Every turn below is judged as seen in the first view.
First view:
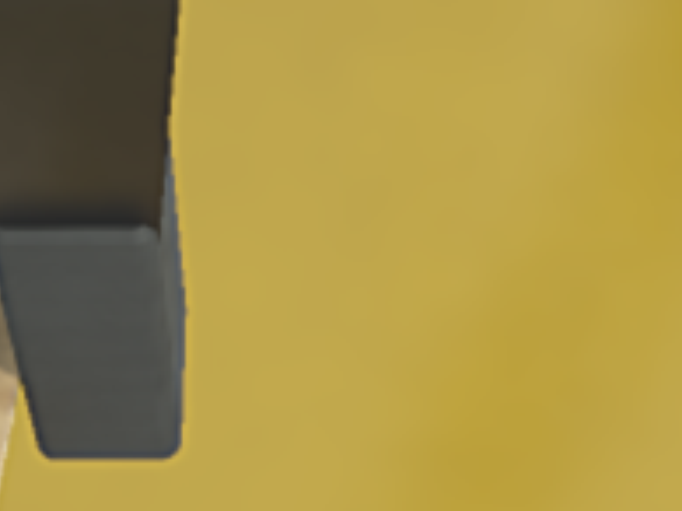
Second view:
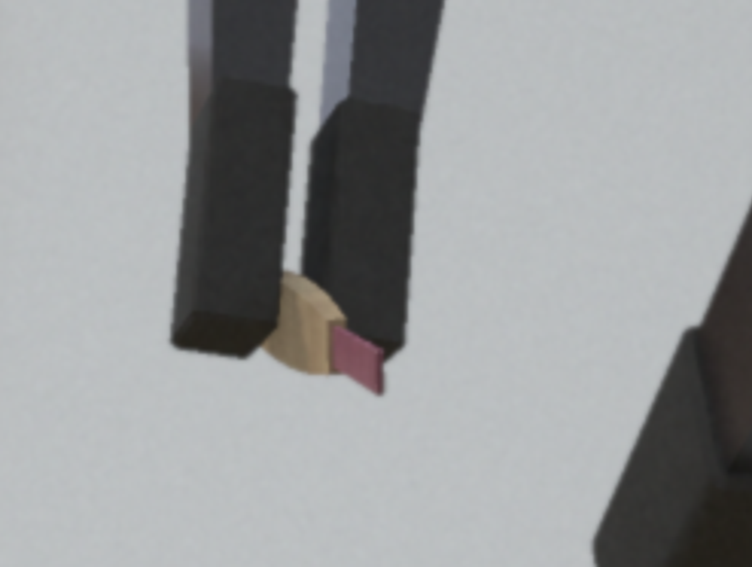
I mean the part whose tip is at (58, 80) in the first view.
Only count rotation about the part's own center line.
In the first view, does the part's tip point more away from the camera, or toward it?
away
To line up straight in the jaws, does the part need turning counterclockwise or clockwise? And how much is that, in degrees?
counterclockwise, 13 degrees
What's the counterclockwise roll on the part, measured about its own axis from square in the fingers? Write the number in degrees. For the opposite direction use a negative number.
-13
